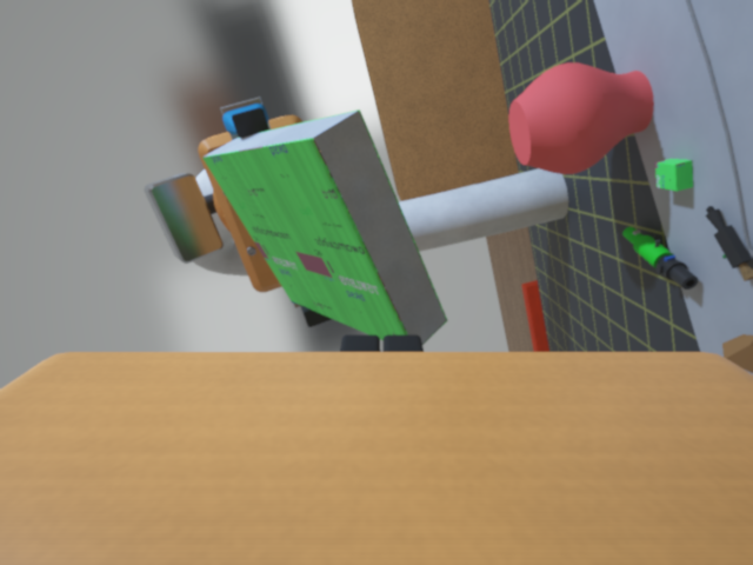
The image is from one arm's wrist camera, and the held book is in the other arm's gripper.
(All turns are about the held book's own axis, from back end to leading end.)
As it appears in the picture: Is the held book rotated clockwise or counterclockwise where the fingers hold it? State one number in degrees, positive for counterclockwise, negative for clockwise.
11
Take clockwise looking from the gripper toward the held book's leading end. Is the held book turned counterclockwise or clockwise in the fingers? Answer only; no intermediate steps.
Clockwise
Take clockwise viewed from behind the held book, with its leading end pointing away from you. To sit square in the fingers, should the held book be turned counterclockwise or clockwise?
Counterclockwise
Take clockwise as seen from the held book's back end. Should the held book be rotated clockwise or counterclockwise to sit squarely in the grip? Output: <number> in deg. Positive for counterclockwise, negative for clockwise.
11
